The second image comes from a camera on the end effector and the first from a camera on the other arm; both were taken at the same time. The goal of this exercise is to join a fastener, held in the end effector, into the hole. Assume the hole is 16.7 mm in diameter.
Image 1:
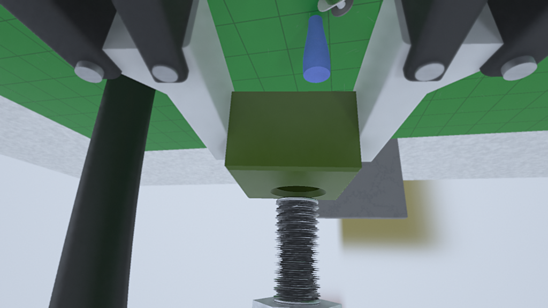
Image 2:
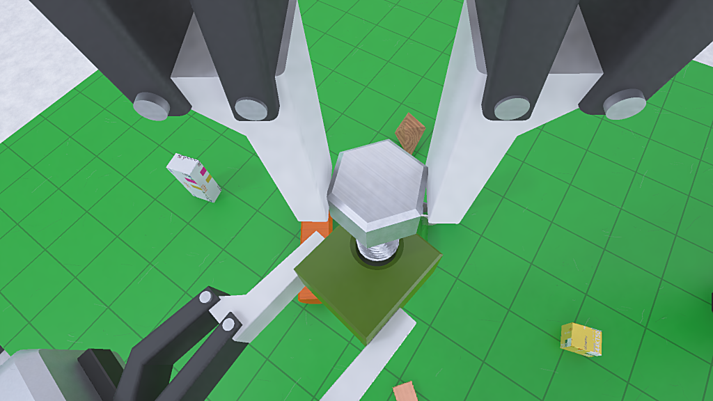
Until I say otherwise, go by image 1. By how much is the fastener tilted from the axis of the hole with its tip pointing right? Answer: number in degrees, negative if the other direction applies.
0
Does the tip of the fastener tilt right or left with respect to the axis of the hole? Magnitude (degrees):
0°
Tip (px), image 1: (297,200)
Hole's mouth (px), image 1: (297,192)
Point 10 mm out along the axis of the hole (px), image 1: (297,220)
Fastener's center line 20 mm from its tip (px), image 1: (296,258)
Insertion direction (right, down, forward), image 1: [0.03, -0.94, 0.34]
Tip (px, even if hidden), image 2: (377,241)
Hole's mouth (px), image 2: (376,243)
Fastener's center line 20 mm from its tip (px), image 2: (377,220)
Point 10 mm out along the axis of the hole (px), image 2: (377,234)
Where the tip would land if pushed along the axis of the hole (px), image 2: (377,244)
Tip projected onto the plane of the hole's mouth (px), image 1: (297,192)
